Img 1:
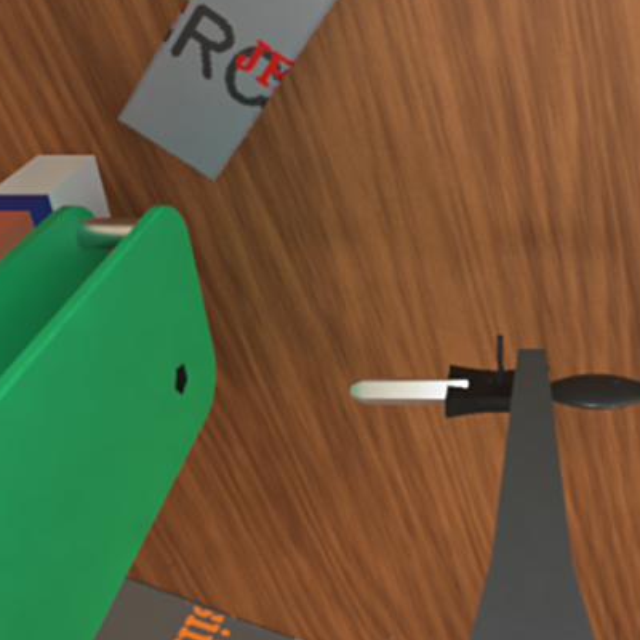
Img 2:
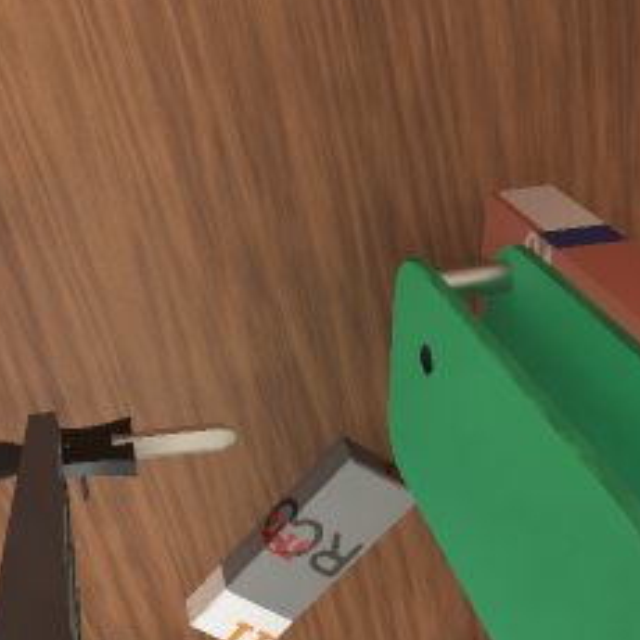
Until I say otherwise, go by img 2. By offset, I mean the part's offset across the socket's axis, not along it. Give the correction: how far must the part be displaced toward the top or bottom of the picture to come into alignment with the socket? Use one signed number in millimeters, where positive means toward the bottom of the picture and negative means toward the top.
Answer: -7.7 mm
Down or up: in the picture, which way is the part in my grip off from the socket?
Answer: down
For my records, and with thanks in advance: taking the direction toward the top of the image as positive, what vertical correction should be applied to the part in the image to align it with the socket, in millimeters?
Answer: +7.7 mm
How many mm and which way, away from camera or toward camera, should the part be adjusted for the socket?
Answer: 4.3 mm away from the camera.
